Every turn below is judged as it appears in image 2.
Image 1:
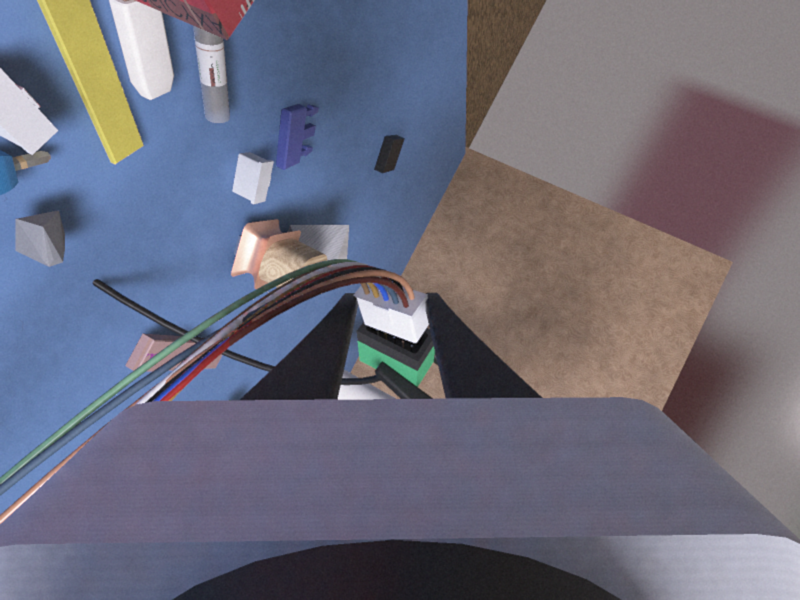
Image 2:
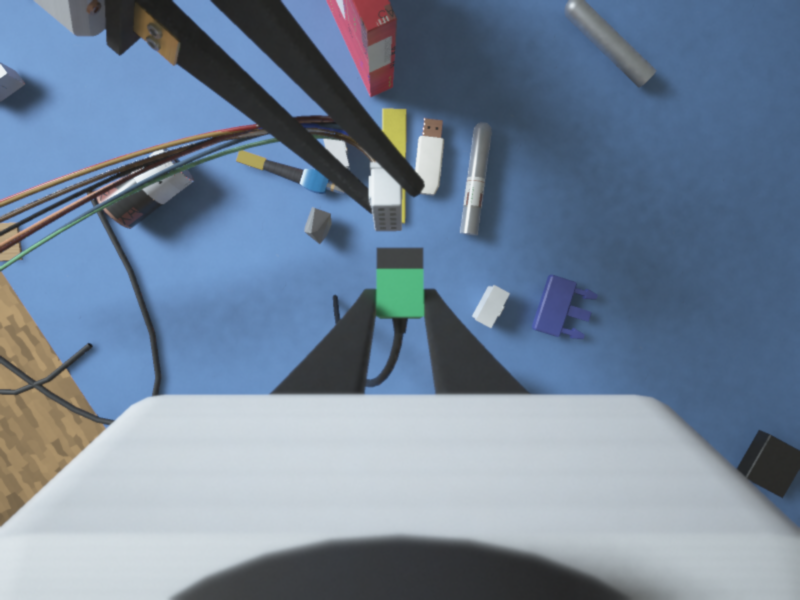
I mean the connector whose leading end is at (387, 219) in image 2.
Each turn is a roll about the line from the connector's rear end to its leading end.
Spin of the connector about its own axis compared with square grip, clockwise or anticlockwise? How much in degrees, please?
31 degrees anticlockwise
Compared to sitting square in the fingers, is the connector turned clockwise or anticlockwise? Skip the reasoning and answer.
anticlockwise
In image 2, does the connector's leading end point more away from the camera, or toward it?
toward
